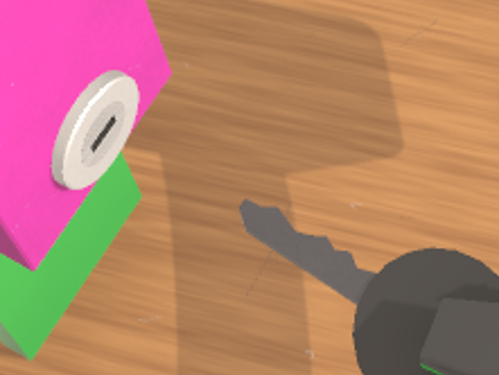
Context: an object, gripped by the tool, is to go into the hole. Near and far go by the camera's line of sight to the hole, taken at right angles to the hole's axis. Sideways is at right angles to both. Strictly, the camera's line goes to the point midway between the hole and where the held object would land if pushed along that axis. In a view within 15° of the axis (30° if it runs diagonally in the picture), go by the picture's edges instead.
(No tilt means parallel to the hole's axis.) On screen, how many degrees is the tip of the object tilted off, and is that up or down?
5°, up
